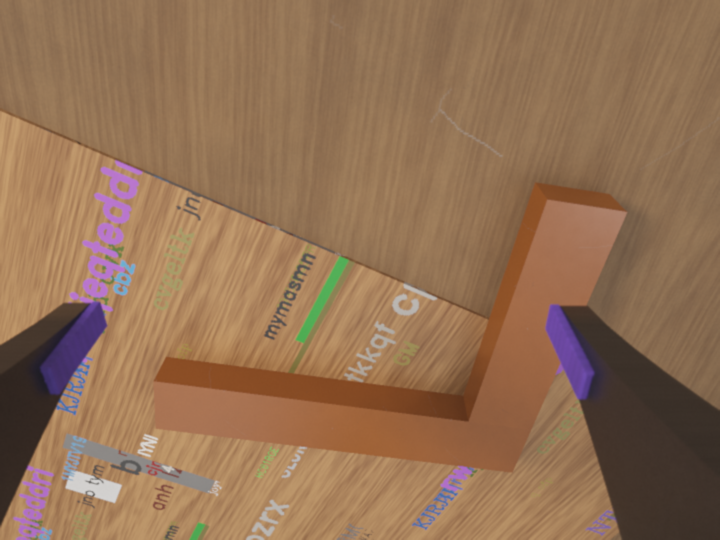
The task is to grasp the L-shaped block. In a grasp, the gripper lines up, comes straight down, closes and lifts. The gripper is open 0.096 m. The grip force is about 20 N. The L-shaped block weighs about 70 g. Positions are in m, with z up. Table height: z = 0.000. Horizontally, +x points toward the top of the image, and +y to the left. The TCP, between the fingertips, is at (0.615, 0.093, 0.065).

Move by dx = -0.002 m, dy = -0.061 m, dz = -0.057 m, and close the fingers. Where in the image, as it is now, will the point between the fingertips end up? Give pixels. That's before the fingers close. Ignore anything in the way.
(535, 214)

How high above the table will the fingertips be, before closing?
0.008 m

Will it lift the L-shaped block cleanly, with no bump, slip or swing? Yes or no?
Yes

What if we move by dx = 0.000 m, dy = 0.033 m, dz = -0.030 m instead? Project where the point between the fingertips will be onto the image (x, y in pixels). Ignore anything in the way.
(209, 248)
